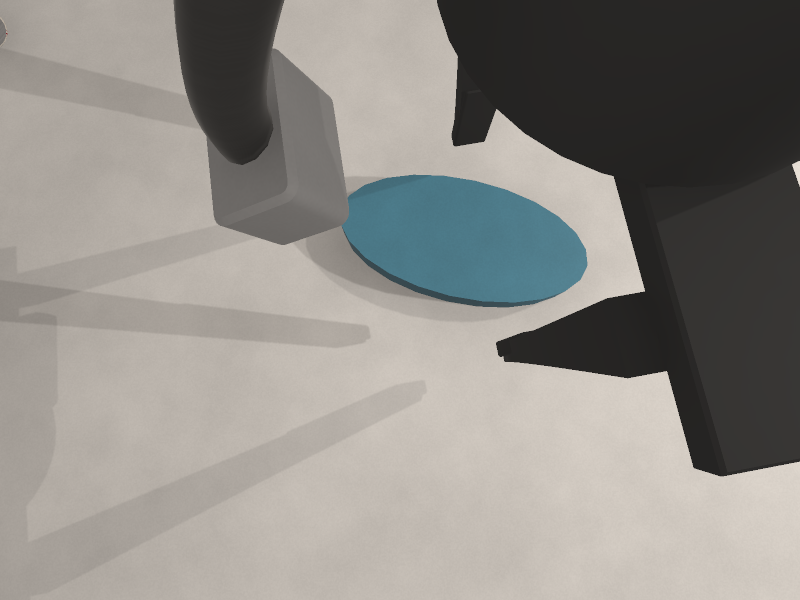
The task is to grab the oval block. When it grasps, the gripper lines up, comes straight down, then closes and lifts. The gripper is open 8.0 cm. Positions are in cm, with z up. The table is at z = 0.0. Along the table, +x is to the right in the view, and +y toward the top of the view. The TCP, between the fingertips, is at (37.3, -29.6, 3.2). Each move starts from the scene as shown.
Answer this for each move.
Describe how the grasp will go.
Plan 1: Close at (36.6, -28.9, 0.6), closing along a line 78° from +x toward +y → It's held firmly, and lifts cleanly.
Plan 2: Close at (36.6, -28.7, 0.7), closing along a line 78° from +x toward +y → It's held firmly, and lifts cleanly.
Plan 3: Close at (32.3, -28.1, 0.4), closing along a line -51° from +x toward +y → A finger hits the oval block on the way in.
